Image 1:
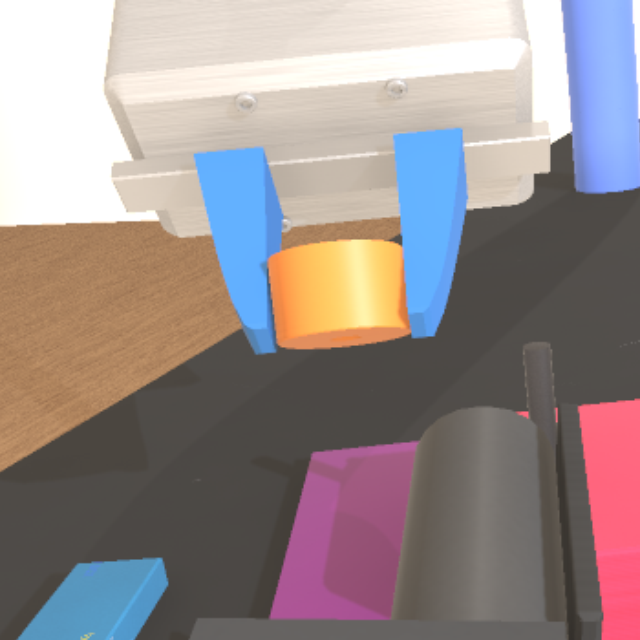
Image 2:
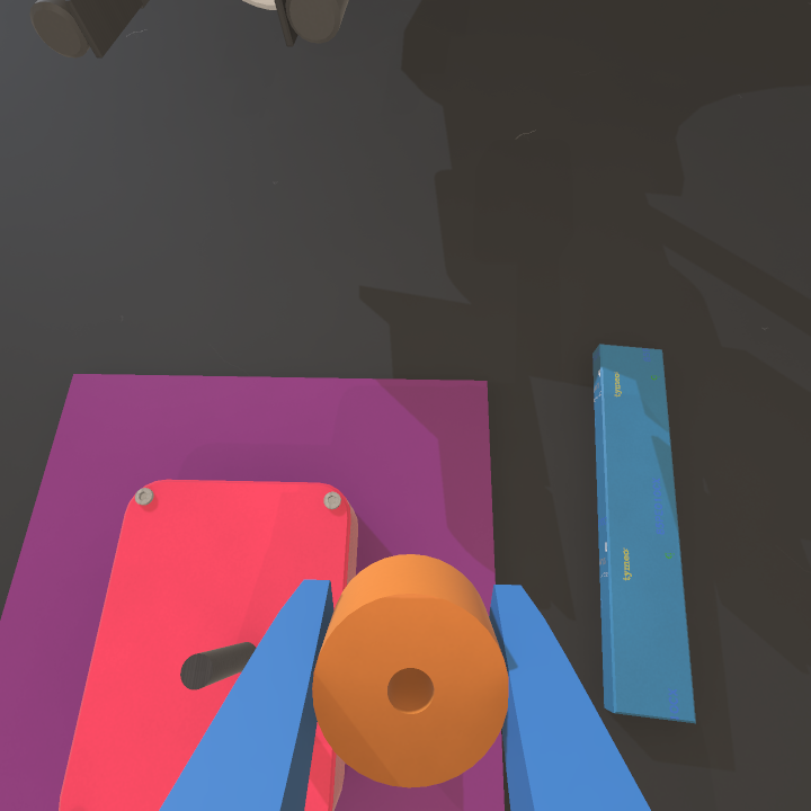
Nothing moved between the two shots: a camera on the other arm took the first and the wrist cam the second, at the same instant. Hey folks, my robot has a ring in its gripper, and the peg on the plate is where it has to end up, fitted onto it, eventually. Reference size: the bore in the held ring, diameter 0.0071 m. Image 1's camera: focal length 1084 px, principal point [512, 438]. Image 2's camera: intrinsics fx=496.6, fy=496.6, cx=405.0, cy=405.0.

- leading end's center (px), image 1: [345, 338]
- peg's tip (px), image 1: [536, 345]
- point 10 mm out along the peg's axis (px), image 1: [533, 304]
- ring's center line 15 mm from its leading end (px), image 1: [337, 271]
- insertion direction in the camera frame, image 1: [0.09, 0.92, 0.37]
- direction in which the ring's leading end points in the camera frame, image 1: [0.12, 0.99, -0.02]
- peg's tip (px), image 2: [196, 671]
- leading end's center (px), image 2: [410, 632]
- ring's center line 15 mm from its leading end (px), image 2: [410, 677]
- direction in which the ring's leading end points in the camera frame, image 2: [0.01, -0.02, 1.00]
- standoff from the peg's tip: 8.9 mm
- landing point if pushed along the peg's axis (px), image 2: [410, 629]
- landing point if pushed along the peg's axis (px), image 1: [351, 376]
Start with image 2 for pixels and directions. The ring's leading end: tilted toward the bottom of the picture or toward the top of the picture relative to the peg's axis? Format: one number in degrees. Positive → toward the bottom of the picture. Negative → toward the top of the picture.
-23
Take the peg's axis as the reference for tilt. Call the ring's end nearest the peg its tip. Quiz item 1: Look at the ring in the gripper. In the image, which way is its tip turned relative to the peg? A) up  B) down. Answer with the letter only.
A
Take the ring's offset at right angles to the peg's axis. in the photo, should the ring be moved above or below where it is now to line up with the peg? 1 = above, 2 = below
2
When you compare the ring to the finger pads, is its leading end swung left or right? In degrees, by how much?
left, 1 degree
